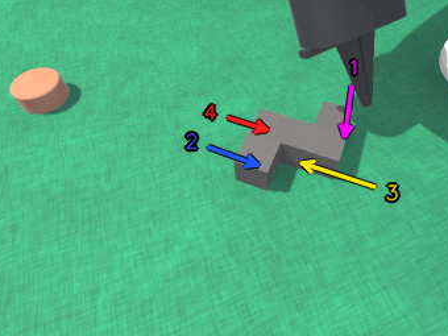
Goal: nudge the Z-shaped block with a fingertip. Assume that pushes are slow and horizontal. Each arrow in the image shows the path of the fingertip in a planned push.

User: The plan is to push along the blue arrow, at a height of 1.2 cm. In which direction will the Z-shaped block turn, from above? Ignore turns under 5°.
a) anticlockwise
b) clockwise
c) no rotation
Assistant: a
